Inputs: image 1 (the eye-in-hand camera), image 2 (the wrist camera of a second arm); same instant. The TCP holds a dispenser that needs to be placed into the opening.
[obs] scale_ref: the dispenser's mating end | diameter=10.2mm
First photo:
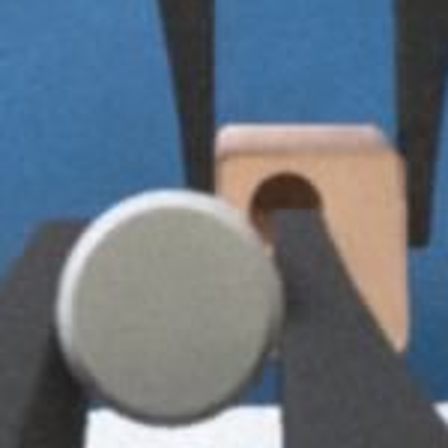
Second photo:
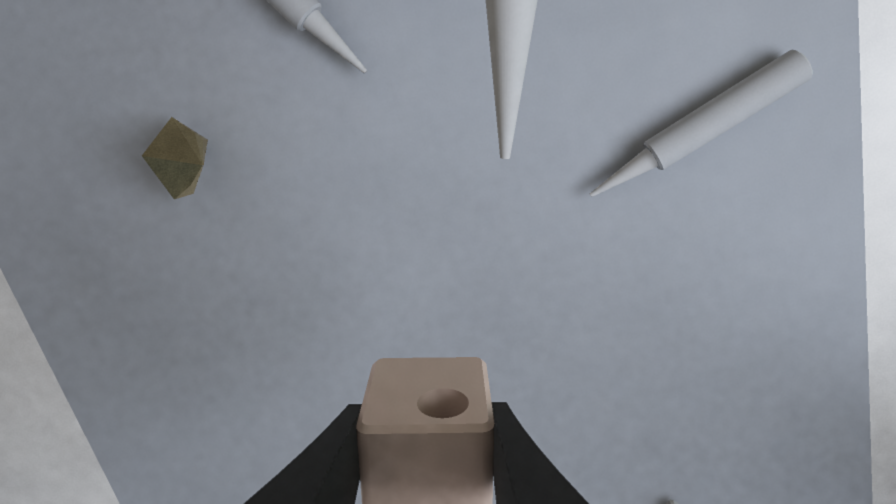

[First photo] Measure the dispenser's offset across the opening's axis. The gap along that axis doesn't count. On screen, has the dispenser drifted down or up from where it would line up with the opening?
Up
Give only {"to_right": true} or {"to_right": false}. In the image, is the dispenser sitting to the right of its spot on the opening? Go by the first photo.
{"to_right": false}
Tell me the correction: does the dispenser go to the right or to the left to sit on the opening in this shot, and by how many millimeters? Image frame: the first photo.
To the right, 13 millimeters
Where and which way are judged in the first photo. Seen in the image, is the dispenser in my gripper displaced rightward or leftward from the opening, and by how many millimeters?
Leftward, 13 mm
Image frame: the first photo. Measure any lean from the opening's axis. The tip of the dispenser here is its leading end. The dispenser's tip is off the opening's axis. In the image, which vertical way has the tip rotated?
Down
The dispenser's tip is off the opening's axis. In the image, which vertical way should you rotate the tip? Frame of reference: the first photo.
Up
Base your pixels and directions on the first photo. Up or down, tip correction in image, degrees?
Up 9°
